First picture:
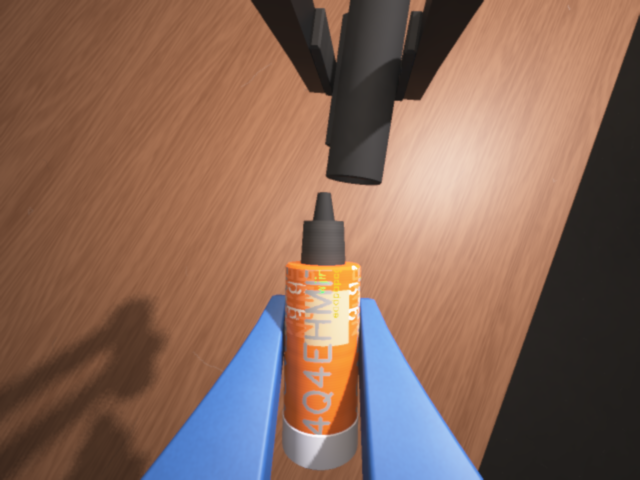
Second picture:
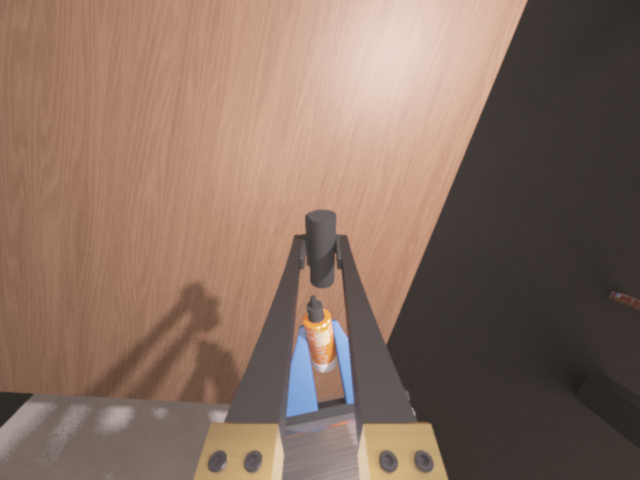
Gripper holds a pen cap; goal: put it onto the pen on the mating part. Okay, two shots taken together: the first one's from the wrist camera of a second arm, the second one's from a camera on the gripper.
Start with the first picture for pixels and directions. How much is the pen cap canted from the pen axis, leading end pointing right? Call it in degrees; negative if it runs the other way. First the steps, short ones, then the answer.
Leading end at (353, 180)
30 mm back along its center line: (370, 65)
If it were straight, that would be at (355, 69)
The difference has a component of 14.3 px right
At about 3.79 px/mm, that's 14.3 / 3.79 = 3.8 mm
Its tail end leans asin(3.8 / 30) = 7° that way, so its leading end points left
Answer: -7
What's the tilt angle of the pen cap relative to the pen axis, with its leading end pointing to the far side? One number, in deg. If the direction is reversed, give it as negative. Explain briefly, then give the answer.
Leading end at (353, 180)
30 mm back along its center line: (370, 65)
If it were straight, that would be at (355, 69)
The difference has a component of 4.2 px to the near side
At about 2.18 px/mm, that's 4.2 / 2.18 = 1.9 mm
Its tail end leans asin(1.9 / 30) = 4° that way, so its leading end points to the far side
Answer: +4
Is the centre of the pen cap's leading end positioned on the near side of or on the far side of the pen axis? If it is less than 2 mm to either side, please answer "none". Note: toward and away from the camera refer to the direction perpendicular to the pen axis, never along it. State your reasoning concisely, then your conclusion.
The first picture: leading end at (353, 180), pen at (324, 193)
The second picture: leading end at (322, 280), pen at (312, 296)
Let g be the gap along the axis, d the offset away from the first picture's camera, and s the offset to the right in the first picture
s ≈ 7.4 mm
In the first picture it looks 3.4 mm out along the axis: 0.99 g - 0.14 d + 0.01 s = 3.4
In the second picture it looks 8.7 mm out along the axis: 0.76 g + 0.65 d - 0.04 s = 8.7
Solving: g = 4.6 mm, d = 8.5 mm
Answer: Far side
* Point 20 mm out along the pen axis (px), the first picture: (325, 110)
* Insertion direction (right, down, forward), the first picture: [-0.02, 1.00, 0.02]
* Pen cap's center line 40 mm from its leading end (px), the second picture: (322, 225)
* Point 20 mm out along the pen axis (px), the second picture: (307, 270)
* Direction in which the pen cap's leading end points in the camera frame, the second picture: [0.00, 0.84, 0.55]
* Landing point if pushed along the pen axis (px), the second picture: (323, 286)
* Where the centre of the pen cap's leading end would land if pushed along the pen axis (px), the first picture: (352, 197)
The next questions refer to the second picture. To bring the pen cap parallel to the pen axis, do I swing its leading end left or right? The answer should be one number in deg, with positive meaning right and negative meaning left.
+7
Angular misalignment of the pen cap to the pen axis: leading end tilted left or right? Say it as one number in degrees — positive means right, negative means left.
-7
